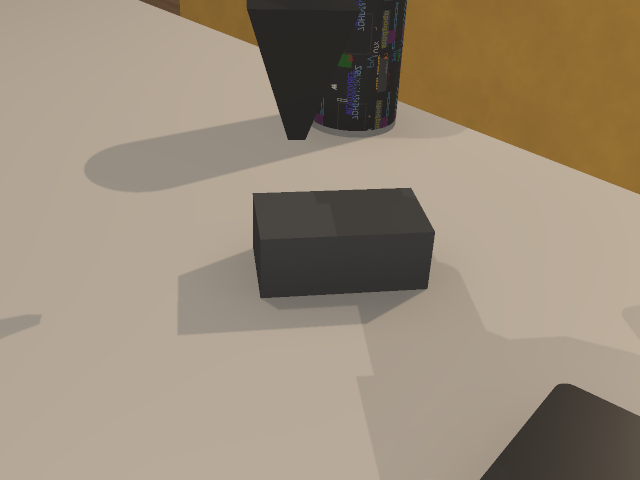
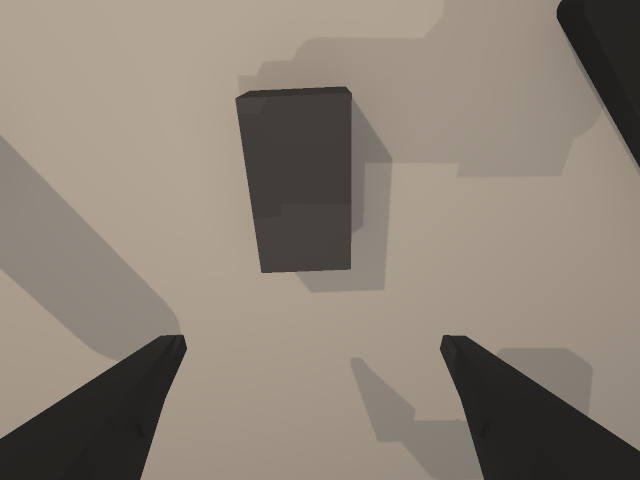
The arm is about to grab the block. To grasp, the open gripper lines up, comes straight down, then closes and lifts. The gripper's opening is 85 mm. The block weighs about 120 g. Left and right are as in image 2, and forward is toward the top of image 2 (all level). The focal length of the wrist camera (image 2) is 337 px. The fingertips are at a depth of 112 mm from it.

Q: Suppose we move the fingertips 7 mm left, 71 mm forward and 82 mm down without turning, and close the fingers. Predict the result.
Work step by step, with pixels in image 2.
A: Open fingertips: (201, 86) and (392, 88)
Their height above the table: 14 mm
Way in: clear.
The fingers overlap it by 19 mm from their tips.
Width at the pads: 45 mm
Once gripped, the pads press on it head-on.
Weight: about 120 g
Center of mass: (301, 182), 42 mm horizontally from the middle of where it's gripped
The pads can hold that.
Answer: It's held firmly, and lifts cleanly.
